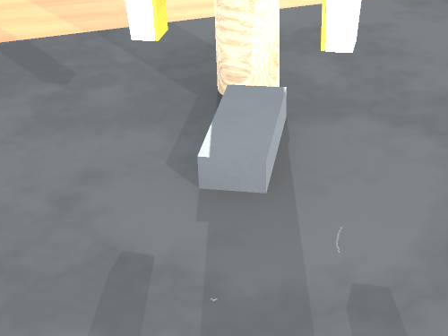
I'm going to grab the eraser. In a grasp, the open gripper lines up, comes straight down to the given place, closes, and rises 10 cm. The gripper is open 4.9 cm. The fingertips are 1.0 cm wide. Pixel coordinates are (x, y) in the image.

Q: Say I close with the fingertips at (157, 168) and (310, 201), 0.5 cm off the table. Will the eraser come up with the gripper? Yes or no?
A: No
